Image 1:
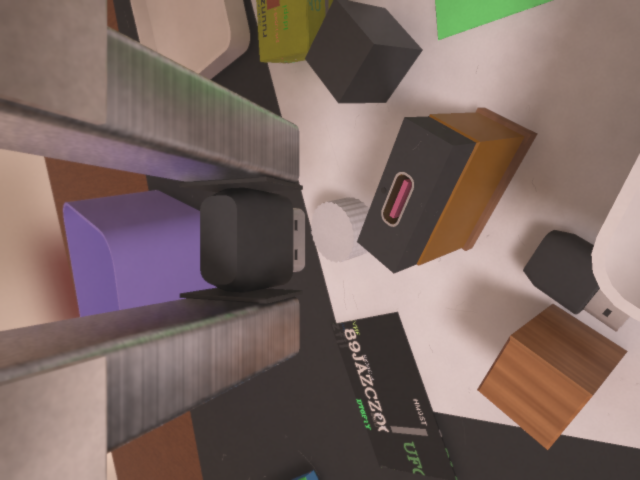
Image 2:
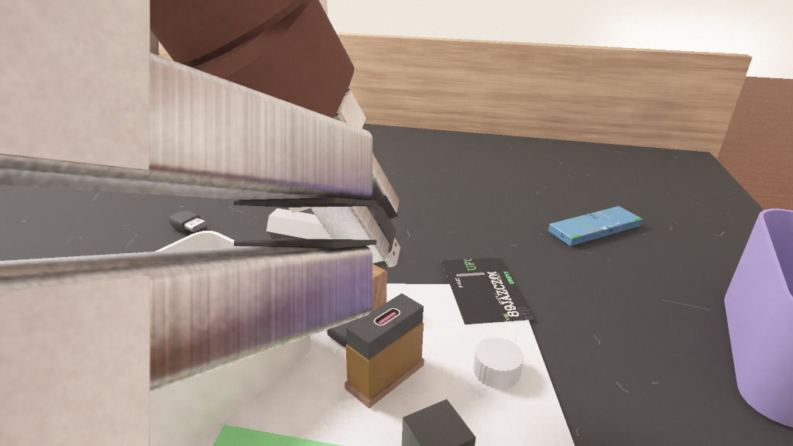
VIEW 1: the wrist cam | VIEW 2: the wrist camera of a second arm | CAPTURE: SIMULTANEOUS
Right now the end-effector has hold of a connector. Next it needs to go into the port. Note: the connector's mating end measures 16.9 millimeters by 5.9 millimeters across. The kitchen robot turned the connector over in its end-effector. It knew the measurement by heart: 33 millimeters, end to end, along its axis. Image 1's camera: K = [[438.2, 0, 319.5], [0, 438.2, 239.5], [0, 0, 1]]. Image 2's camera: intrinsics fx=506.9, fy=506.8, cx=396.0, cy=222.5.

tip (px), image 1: [295, 239]
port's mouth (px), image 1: [397, 199]
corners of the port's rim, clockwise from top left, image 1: [399, 171], [414, 181], [394, 227], [381, 216]
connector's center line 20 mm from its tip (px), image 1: [255, 239]
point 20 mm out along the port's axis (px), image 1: [354, 209]
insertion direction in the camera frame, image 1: [0.74, -0.21, 0.64]
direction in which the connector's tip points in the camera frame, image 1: [0.41, 0.00, 0.91]
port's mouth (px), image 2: [387, 316]
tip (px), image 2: [394, 256]
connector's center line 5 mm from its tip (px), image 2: [390, 250]
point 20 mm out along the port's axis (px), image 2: [387, 290]
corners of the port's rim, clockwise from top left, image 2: [373, 320], [393, 307], [400, 312], [380, 325]
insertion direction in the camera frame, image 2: [-0.02, 0.87, 0.49]
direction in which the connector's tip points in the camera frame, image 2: [0.43, 0.72, 0.55]
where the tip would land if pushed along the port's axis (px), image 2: [393, 312]
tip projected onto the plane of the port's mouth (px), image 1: [391, 214]
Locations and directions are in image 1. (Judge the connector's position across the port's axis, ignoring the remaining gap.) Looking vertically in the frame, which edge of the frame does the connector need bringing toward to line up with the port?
The top edge
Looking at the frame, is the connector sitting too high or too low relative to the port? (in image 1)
Too low
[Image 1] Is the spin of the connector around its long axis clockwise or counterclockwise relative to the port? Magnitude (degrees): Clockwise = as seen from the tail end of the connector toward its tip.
33° counterclockwise
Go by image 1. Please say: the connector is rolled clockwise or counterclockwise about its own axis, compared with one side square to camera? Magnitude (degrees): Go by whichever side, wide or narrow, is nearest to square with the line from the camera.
0°
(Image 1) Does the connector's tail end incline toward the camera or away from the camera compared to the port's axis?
toward
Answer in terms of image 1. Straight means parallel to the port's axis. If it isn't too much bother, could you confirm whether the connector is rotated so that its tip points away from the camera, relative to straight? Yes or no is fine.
Yes
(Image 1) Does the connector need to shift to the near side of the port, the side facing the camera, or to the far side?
near
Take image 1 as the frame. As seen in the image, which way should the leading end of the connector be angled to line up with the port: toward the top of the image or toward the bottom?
top
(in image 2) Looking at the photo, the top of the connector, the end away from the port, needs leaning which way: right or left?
right
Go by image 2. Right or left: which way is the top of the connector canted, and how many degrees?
Left, 26 degrees
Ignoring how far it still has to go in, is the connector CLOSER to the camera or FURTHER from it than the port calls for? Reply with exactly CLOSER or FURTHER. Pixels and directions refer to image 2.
FURTHER
